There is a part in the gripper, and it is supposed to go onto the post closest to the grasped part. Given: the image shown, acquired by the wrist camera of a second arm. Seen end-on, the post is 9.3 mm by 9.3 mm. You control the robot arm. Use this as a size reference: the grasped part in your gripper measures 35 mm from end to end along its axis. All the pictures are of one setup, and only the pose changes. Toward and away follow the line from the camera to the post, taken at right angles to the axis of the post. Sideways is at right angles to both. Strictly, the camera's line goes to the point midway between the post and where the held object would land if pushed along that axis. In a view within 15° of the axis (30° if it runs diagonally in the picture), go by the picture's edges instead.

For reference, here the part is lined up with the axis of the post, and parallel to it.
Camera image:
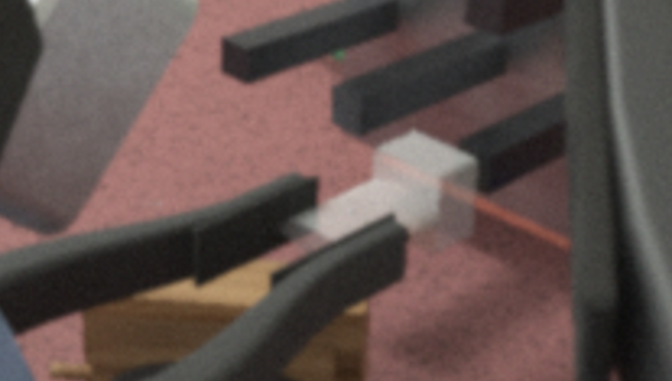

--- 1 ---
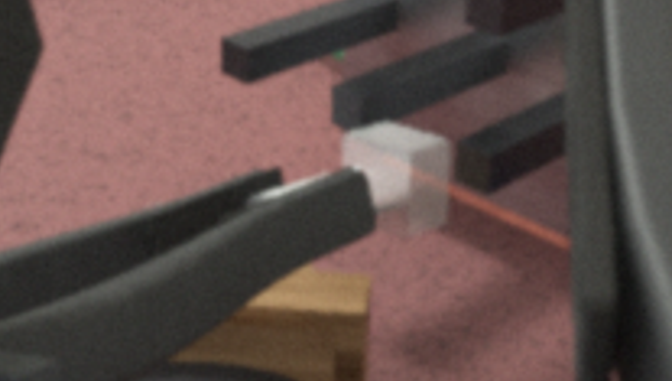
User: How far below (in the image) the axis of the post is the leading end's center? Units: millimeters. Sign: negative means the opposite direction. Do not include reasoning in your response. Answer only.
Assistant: -4.2

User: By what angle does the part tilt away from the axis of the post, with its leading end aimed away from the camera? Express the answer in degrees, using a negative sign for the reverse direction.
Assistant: +4

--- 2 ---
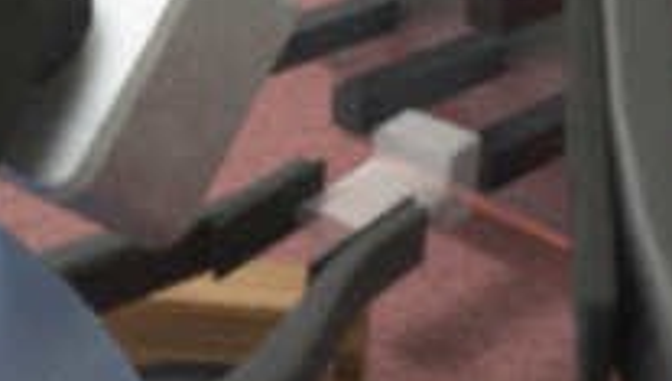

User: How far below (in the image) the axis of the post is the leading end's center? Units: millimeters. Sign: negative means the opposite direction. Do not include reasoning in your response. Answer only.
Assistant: -4.2

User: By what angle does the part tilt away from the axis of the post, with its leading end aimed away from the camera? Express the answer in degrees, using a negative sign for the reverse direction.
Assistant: +6

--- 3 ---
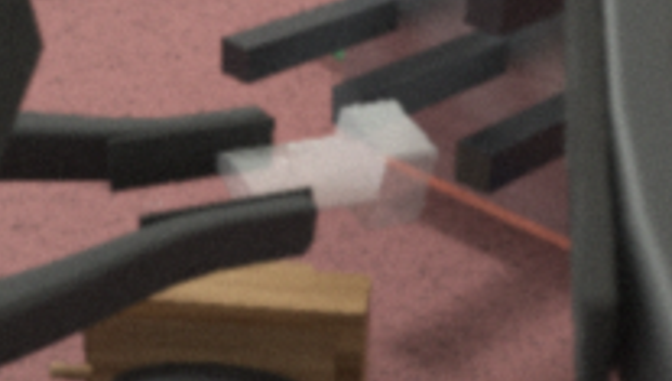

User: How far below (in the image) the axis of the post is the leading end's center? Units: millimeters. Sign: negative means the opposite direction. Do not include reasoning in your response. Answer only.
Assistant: -7.0

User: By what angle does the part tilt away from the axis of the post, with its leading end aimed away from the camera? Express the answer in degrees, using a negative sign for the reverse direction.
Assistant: -9

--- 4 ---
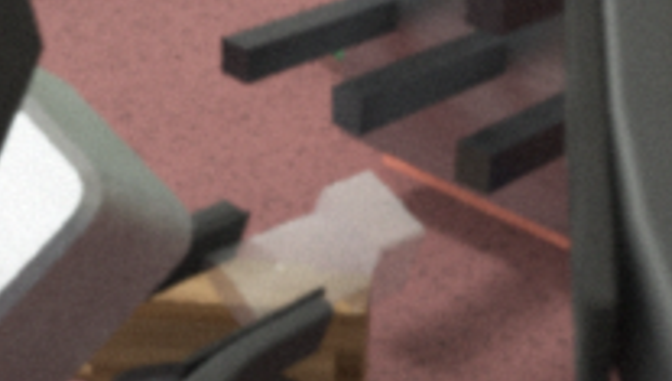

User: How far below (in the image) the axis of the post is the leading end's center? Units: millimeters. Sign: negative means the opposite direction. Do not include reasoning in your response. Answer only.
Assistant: +3.4

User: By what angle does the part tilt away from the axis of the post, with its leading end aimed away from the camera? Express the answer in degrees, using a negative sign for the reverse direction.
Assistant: -4

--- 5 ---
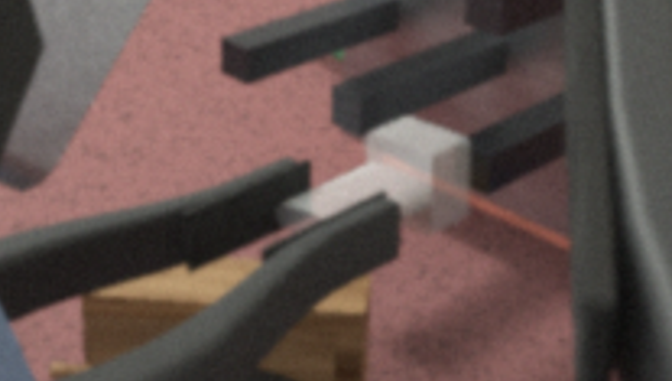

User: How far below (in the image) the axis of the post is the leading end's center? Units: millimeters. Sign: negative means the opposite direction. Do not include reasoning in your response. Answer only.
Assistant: -3.6

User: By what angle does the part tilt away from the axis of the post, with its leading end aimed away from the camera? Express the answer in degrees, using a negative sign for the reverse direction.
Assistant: 0

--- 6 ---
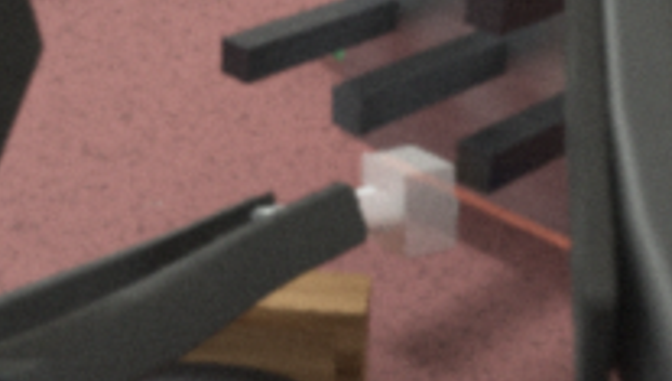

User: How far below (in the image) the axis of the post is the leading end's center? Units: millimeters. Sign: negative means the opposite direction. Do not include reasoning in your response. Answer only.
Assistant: +1.7

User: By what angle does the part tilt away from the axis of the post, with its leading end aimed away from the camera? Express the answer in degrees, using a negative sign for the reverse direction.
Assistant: -14

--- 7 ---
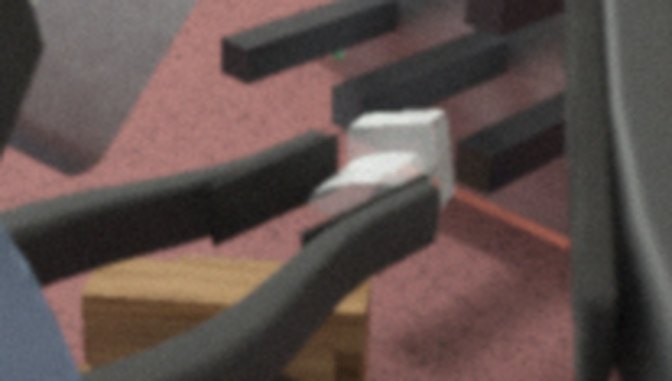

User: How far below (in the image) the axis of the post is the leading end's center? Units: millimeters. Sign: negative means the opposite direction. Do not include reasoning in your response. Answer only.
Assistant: -7.9

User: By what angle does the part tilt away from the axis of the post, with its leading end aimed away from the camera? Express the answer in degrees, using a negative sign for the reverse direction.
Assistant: +30
